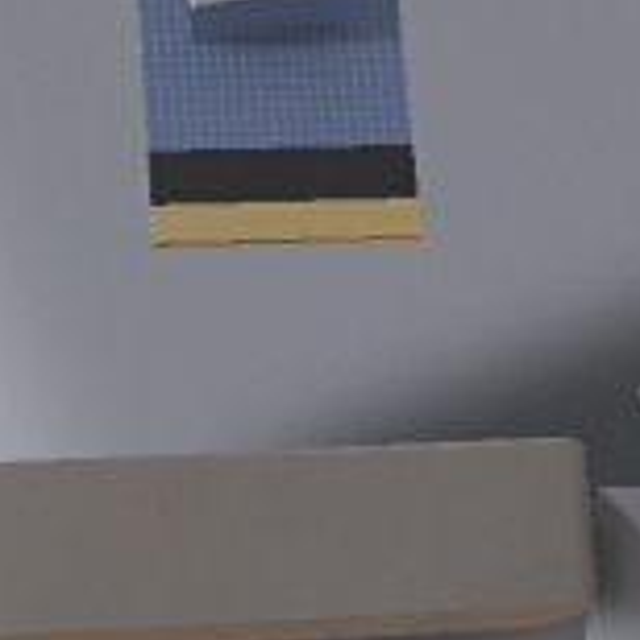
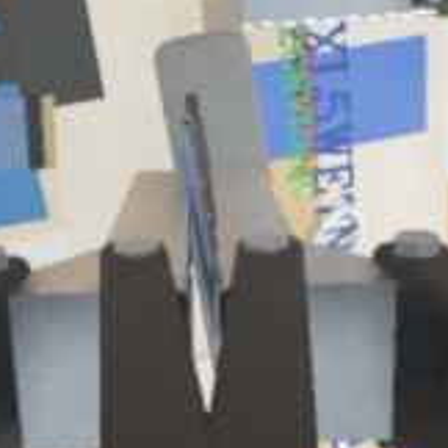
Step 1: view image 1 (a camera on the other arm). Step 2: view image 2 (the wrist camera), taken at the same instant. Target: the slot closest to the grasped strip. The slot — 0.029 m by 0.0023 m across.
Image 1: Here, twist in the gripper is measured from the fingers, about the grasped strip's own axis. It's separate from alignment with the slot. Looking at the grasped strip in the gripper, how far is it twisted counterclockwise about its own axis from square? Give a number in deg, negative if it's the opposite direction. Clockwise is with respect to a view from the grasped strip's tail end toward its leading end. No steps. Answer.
8.3
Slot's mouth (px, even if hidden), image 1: (311, 476)
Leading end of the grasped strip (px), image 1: (288, 240)
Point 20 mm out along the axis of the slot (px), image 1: (295, 286)
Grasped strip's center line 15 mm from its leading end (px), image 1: (277, 104)
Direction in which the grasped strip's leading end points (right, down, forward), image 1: [0.07, 0.99, -0.14]
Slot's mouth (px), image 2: (203, 169)
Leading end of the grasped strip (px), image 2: (201, 198)
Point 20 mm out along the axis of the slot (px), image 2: (203, 190)
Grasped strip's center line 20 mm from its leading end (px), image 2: (201, 226)
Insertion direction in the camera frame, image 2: [-0.03, -0.26, 0.97]
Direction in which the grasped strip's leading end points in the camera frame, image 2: [-0.03, -0.26, 0.97]
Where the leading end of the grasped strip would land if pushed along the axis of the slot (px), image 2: (202, 170)
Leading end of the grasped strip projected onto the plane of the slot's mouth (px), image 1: (308, 477)
